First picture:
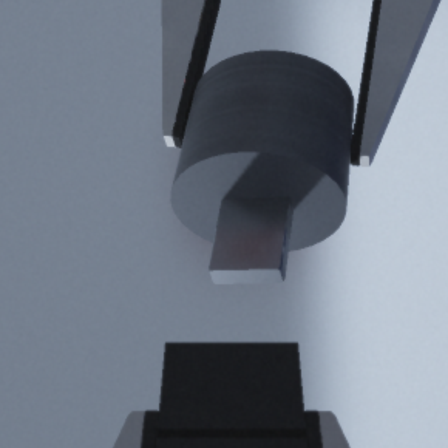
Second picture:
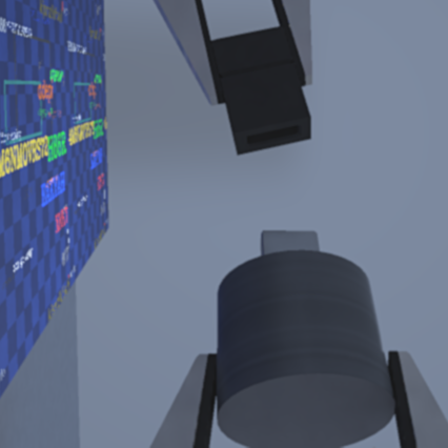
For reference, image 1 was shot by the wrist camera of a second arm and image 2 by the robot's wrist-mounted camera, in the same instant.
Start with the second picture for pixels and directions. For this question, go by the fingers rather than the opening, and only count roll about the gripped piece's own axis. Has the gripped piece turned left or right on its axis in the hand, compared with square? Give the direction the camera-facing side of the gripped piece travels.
Right

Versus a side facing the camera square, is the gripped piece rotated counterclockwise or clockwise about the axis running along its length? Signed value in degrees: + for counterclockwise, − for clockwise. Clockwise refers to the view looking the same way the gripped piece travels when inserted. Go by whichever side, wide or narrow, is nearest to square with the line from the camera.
-10

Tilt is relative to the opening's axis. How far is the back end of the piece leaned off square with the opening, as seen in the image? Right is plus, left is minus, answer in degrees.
-6°

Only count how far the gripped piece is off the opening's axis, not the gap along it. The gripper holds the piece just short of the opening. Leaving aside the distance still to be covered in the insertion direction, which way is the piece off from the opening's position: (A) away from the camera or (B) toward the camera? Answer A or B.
A

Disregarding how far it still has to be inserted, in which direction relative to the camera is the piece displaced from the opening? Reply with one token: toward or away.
away

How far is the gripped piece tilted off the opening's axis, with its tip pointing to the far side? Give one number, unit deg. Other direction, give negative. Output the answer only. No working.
+18

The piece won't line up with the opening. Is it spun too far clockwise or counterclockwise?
It's spun 11° too far clockwise.

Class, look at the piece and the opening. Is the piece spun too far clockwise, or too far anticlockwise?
clockwise
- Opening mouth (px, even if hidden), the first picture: [231, 370]
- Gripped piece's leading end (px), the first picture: [246, 276]
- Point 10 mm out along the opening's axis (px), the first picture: [231, 328]
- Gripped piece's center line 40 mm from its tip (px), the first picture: [270, 120]
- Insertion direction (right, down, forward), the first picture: [0.00, 0.46, -0.89]
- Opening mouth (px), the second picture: [273, 136]
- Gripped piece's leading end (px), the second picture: [288, 236]
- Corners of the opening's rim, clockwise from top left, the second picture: [246, 137], [298, 126], [299, 135], [248, 146]
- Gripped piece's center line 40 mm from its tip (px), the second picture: [304, 390]
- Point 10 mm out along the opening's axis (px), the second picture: [282, 169]
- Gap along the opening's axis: 27.2 mm
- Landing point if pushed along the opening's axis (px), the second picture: [264, 142]
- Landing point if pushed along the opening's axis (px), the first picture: [248, 381]

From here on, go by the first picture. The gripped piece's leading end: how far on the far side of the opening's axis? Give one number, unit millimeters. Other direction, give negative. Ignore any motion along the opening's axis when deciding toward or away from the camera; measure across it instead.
+2.1

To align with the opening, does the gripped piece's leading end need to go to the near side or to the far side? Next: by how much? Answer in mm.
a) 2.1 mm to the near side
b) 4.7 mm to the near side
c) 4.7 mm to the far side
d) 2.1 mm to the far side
a
